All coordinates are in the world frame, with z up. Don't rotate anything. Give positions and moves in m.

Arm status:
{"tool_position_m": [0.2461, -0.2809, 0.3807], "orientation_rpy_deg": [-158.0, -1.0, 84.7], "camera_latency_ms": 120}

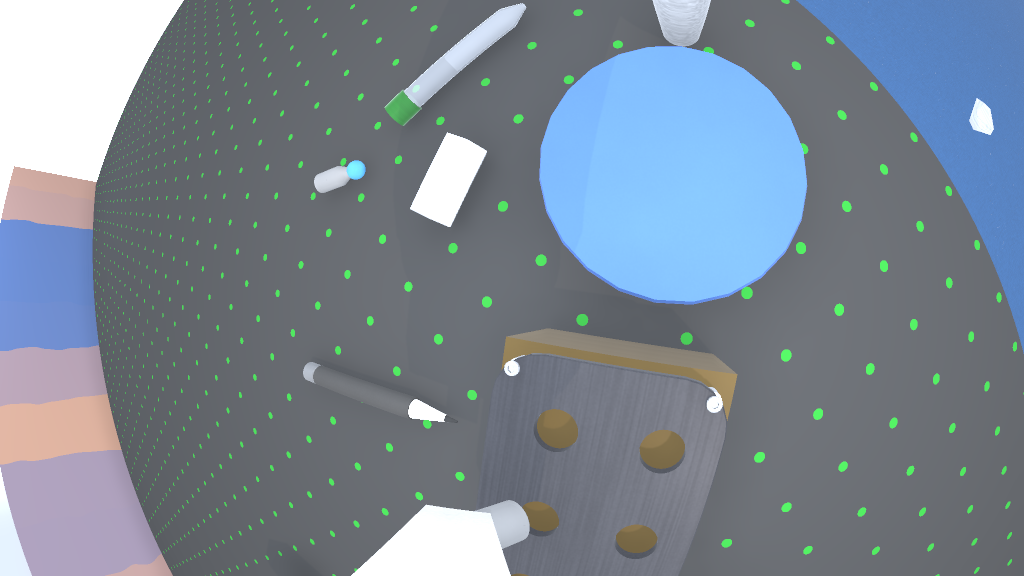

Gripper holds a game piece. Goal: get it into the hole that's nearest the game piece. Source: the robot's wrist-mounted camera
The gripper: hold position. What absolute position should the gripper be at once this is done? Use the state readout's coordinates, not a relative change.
[0.2461, -0.2809, 0.3807]
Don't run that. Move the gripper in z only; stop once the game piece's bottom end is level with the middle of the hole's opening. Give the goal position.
[0.2461, -0.2809, 0.3688]
